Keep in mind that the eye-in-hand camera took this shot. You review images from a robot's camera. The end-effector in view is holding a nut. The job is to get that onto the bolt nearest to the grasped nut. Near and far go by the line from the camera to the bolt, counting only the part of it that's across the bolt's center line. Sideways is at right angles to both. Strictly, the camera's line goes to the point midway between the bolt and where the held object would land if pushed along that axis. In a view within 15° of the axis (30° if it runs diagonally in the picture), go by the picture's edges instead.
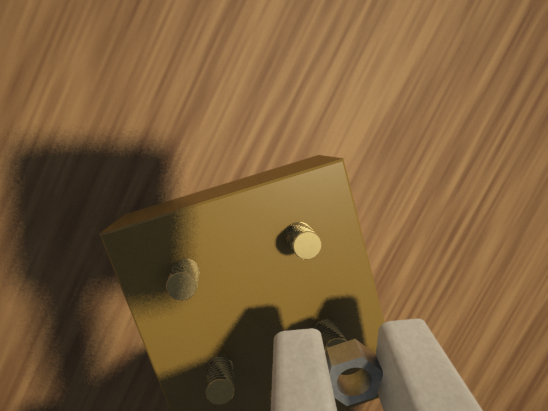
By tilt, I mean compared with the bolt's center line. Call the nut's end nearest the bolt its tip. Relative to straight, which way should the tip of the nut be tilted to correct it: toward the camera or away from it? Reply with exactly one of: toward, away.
away
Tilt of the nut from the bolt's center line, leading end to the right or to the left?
right
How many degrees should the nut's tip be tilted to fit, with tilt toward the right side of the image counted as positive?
-8°
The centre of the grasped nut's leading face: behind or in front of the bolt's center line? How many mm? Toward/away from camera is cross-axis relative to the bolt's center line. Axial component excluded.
in front, 2 mm
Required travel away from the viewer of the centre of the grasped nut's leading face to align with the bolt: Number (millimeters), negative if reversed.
+2
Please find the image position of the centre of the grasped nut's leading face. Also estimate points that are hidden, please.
(347, 361)
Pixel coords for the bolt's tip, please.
(337, 351)
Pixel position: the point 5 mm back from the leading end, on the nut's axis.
(354, 381)
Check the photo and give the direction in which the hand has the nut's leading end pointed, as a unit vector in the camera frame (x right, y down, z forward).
[-0.05, -0.31, 0.95]
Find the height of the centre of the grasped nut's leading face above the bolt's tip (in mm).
7 mm
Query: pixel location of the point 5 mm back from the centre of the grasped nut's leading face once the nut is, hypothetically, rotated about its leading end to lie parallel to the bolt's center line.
(356, 377)
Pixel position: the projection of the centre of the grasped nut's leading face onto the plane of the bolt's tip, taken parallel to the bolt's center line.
(337, 343)
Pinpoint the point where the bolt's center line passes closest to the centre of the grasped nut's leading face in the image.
(347, 370)
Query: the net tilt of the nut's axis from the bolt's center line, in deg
10°
